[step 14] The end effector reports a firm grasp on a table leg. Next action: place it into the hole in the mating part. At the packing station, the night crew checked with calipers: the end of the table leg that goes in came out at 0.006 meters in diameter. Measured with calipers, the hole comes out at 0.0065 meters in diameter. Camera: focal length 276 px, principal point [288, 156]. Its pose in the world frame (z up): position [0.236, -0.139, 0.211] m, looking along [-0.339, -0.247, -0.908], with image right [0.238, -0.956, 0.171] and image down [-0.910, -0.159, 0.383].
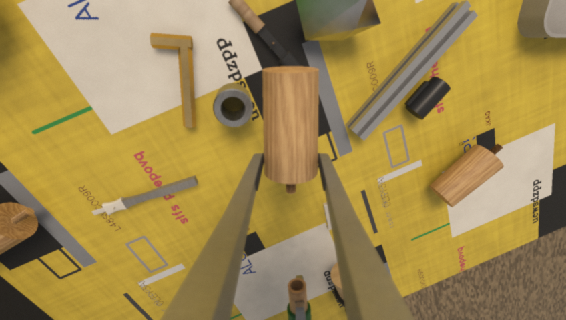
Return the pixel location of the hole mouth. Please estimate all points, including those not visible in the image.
[296, 285]

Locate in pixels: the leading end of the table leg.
[291, 191]

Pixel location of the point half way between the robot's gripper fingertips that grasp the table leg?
[290, 156]

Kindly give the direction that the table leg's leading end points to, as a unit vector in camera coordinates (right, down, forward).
[0.01, 0.91, 0.41]

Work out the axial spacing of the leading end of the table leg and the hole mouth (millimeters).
29 mm

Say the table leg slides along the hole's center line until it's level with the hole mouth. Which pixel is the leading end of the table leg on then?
[294, 232]

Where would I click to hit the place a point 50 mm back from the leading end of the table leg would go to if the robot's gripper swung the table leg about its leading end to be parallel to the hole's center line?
[284, 105]

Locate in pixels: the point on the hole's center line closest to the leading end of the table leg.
[292, 236]

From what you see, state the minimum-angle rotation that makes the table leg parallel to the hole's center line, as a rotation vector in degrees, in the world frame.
[-1, 3, 3]

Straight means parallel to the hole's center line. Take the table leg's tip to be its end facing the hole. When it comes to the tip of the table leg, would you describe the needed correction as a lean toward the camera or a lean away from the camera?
Toward

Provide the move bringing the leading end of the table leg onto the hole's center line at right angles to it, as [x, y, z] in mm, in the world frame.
[-0.9, 6.4, 39.6]

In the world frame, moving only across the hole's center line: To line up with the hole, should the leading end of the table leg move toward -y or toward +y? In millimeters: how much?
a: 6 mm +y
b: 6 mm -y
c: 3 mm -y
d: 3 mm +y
a

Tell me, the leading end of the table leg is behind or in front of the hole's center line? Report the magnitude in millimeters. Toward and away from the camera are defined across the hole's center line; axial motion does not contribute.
Behind, 40 mm

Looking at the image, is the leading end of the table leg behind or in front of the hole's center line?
Behind

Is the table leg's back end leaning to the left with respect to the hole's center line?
No

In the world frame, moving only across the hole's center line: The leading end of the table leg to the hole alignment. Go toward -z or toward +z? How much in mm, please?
+z, 40 mm
